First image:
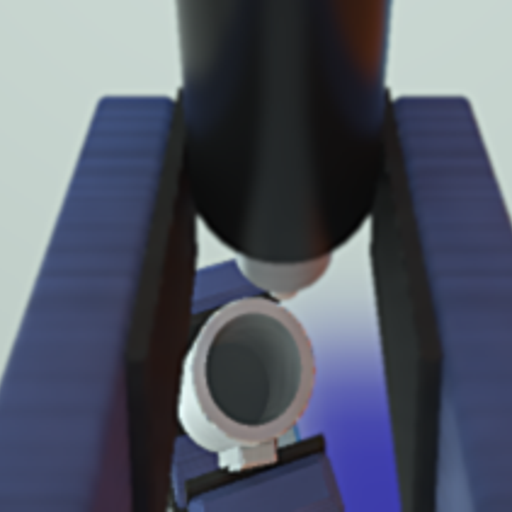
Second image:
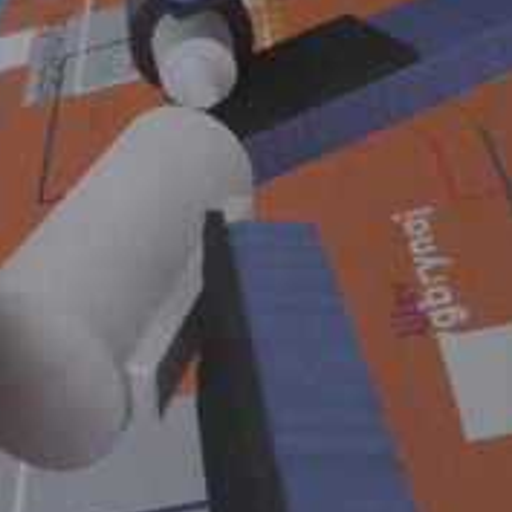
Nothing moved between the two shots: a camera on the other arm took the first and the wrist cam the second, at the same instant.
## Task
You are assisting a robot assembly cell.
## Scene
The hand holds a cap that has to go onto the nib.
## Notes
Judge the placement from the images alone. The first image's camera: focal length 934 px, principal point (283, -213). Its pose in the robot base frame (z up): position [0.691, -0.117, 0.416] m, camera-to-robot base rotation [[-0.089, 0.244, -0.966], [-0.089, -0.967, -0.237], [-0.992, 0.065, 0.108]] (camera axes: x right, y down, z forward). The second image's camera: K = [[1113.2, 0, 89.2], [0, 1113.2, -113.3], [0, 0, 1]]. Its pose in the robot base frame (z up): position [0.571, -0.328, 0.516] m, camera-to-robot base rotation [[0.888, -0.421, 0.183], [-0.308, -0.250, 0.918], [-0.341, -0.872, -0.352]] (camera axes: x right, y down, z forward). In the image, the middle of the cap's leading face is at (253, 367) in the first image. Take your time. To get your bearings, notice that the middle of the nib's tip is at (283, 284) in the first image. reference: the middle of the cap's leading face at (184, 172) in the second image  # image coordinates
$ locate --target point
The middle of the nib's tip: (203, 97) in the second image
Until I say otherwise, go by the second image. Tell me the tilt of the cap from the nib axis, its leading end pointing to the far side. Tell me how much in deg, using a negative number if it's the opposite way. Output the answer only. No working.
6

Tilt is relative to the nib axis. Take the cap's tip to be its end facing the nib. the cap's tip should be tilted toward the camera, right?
yes

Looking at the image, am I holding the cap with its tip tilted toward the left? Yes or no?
No

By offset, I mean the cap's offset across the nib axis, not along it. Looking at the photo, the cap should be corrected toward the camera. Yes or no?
No

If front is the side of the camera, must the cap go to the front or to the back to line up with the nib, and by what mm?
To the back, 3.6 mm.
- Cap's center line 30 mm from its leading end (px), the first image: (232, 386)
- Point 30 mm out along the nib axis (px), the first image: (283, 415)
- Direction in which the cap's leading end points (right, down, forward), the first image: [0.14, -0.60, -0.79]
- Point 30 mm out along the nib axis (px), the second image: (228, 215)
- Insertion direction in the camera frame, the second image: [0.00, -0.26, 0.96]
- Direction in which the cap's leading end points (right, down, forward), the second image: [0.40, -0.21, 0.89]
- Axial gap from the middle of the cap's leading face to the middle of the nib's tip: 25.4 mm
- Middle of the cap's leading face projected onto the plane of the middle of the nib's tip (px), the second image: (170, 78)
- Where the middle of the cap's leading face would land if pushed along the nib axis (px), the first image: (250, 254)

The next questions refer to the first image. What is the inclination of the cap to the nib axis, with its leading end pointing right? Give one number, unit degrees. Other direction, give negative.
7

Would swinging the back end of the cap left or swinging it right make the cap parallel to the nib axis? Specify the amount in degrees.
Right, 7°

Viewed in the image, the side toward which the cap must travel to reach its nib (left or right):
Right

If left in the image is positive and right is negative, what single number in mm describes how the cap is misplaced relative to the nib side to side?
+3.9 mm

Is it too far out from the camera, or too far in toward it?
Too far out from the camera, 3.8 mm.

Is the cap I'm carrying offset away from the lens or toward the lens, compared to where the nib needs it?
It's offset away from the lens.

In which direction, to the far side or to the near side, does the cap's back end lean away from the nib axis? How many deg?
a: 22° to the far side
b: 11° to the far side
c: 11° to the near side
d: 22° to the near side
a
